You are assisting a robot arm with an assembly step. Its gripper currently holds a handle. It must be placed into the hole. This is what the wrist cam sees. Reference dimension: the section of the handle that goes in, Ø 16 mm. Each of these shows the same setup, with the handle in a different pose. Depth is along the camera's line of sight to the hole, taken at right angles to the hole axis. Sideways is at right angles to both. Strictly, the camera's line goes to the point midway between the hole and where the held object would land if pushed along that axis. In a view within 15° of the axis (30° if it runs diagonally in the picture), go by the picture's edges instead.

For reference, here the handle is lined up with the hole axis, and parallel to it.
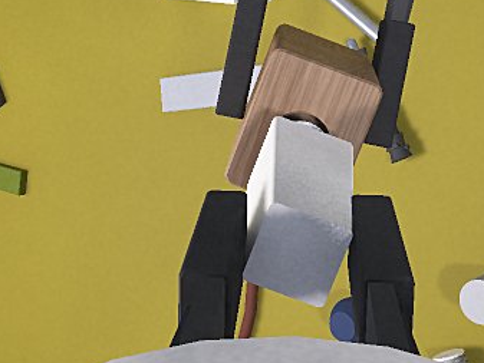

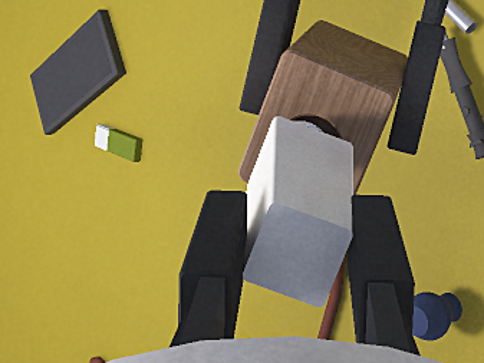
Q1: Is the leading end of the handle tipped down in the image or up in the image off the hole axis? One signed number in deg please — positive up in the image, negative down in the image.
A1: -2
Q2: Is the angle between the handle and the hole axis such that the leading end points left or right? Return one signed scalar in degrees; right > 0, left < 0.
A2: -12
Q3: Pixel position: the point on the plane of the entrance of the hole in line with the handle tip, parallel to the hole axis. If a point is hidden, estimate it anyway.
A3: (302, 144)

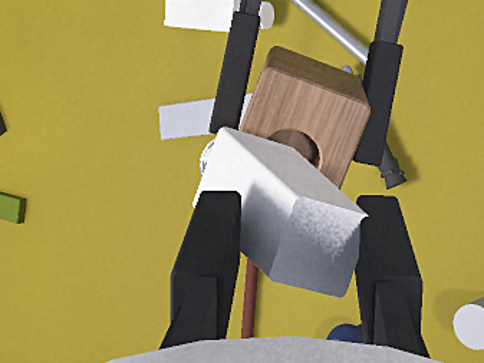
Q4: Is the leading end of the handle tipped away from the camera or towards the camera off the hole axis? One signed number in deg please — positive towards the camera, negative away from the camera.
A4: -6
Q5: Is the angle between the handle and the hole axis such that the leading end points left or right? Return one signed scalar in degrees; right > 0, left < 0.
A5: -20
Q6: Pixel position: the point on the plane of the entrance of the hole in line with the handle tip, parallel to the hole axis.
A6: (232, 148)

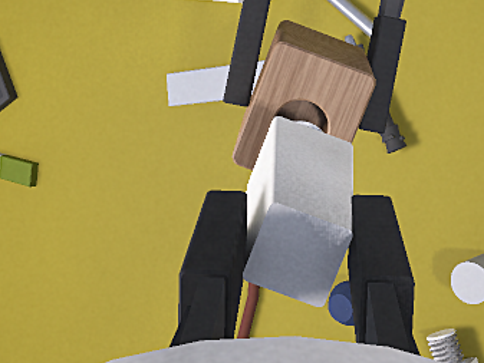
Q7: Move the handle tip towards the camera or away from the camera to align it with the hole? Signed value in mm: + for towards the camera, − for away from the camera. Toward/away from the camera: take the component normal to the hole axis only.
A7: -2.0
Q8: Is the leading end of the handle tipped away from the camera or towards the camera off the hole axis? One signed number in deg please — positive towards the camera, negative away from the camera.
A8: 0
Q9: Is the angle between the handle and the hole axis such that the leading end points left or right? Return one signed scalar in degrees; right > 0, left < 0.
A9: 0
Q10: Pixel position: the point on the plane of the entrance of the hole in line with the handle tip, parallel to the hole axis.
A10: (301, 120)

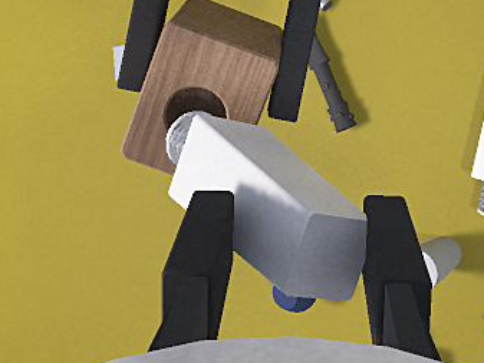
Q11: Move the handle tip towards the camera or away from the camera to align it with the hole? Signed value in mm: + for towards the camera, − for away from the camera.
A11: 2.2
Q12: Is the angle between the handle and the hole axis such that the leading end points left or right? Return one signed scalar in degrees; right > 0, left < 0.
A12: -29
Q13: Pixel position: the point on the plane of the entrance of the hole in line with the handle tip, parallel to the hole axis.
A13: (198, 126)

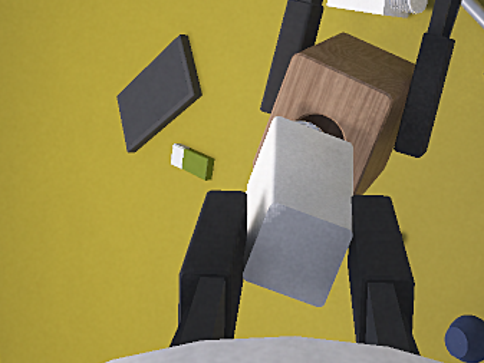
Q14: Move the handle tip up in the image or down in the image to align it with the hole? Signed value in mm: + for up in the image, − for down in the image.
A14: -4.3
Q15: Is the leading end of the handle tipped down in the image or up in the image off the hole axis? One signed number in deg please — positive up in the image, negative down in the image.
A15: 1
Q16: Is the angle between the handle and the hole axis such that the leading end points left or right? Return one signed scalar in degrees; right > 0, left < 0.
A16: -19
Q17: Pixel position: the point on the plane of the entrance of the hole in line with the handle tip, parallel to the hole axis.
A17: (325, 128)

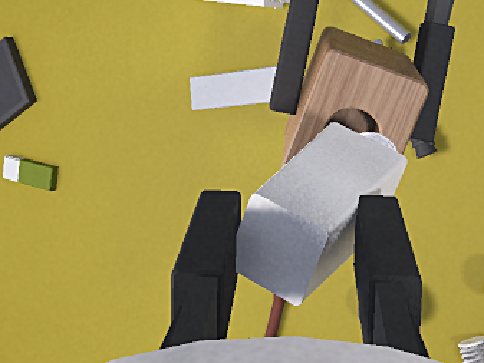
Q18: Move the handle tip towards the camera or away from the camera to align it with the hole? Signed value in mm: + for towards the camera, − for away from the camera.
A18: -0.6
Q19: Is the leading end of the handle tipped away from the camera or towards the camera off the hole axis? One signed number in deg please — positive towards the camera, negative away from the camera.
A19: -7
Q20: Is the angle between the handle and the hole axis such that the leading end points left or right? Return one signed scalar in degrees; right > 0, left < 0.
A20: 19
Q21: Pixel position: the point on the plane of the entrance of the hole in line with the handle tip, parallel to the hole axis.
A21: (365, 131)
